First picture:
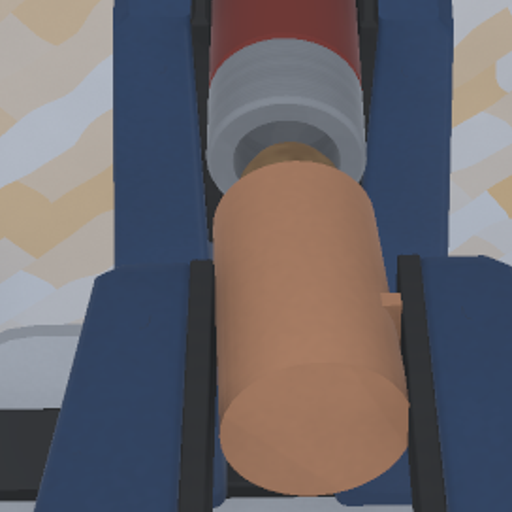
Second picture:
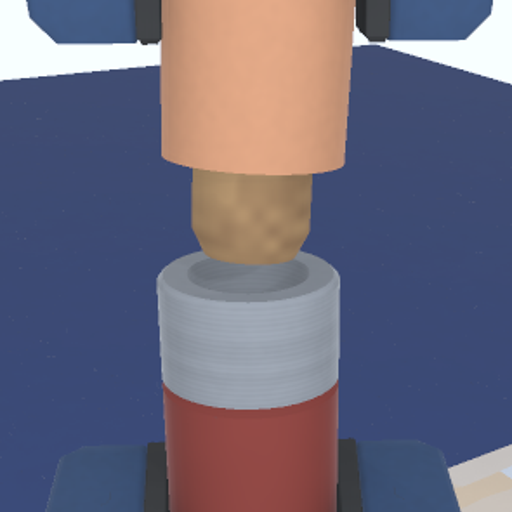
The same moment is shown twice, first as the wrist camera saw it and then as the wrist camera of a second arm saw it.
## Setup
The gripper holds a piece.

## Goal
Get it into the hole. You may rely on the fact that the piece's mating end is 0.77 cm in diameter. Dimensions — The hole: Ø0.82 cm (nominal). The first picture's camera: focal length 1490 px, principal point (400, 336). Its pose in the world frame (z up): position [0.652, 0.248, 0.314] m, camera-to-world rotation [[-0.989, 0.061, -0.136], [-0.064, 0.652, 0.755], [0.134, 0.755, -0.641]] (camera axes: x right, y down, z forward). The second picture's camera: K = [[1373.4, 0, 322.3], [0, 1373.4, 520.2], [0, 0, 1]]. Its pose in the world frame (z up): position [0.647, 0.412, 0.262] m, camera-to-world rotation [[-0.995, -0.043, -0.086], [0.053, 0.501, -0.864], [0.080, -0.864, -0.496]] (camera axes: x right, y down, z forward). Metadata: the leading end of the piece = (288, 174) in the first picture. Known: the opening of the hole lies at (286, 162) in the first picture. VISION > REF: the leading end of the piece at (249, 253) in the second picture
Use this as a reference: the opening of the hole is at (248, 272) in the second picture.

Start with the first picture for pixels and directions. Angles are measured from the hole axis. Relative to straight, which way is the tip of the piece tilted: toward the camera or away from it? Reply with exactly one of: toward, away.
away
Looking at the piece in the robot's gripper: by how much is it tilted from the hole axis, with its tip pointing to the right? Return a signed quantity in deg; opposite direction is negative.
-3
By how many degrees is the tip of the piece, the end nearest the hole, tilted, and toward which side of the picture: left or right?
3° to the left
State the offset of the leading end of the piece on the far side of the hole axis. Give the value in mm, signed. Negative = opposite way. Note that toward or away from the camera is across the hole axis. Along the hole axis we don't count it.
0.1
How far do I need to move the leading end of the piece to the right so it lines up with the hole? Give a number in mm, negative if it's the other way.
-0.1
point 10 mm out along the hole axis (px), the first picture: (288, 256)
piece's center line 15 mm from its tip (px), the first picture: (303, 309)
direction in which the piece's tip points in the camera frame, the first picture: [-0.12, -0.69, 0.72]
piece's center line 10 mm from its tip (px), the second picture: (255, 95)
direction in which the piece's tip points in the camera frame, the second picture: [-0.06, 0.91, 0.41]
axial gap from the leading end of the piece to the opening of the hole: 1.3 mm
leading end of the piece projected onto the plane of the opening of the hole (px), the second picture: (250, 272)
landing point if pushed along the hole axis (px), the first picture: (288, 162)
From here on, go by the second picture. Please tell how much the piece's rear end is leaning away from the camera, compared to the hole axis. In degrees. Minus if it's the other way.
5
